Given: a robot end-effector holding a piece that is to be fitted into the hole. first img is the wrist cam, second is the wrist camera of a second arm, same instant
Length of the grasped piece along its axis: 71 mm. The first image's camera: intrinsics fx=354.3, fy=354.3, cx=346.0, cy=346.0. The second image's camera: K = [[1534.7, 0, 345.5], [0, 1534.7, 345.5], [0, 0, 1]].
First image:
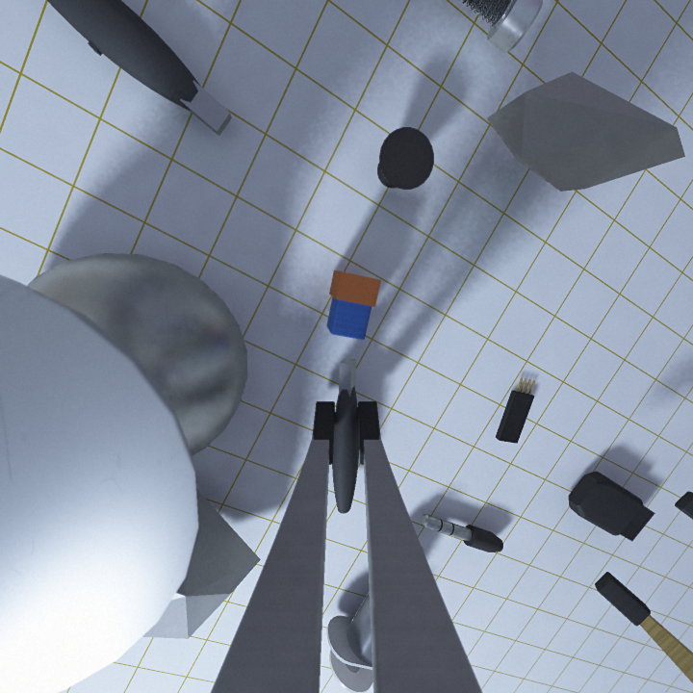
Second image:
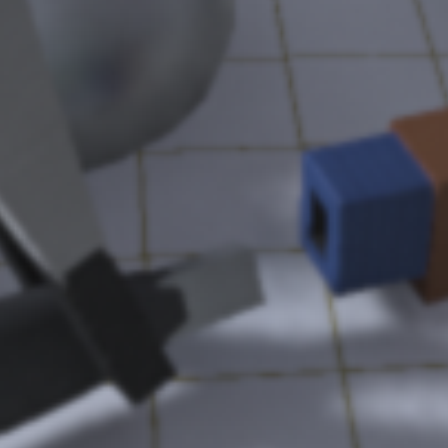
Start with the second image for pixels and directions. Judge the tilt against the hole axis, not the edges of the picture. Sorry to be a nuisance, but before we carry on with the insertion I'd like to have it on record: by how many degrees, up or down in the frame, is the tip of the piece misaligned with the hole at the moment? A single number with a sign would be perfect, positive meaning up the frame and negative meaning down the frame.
+6°
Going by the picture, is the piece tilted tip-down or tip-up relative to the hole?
tip-up
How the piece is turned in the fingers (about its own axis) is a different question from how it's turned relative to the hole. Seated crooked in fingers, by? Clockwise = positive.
-16°
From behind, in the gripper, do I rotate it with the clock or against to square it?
with
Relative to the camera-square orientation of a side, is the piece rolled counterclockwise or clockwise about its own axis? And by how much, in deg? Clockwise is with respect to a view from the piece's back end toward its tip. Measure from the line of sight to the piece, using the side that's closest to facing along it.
Hard to tell from this view: probably between 49° clockwise and 14° clockwise. A closer look or another angle would help.
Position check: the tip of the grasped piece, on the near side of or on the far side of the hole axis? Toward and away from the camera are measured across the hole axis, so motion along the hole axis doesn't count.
Near side
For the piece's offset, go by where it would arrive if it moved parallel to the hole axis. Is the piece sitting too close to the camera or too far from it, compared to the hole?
Too close
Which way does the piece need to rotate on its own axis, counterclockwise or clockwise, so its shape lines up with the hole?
Clockwise
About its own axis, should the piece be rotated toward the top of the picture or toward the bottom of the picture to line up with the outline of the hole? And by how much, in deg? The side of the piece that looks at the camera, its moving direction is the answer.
Down, 26°
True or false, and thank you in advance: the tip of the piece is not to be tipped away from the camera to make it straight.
True
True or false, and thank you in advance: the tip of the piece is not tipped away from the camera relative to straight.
False
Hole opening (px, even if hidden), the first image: [344, 333]
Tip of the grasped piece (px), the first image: [348, 360]
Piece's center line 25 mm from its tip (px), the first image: [346, 415]
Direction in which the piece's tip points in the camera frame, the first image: [0.02, -0.98, -0.21]
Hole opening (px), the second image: [318, 225]
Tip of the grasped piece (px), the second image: [250, 272]
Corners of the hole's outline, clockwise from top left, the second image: [311, 186], [328, 212], [326, 264], [308, 237]
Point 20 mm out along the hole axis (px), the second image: [181, 258]
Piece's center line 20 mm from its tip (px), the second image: [118, 321]
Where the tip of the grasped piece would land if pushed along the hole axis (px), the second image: [330, 252]
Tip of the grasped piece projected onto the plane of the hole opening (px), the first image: [353, 334]
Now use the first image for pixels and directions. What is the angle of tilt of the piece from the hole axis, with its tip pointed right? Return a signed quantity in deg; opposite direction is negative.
-10
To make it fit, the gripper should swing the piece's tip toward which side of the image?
Right
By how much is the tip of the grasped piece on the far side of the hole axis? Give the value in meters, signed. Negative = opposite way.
0.0024
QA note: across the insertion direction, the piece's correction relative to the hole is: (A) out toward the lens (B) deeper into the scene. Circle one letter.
A
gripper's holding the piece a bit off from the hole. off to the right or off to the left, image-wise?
to the right
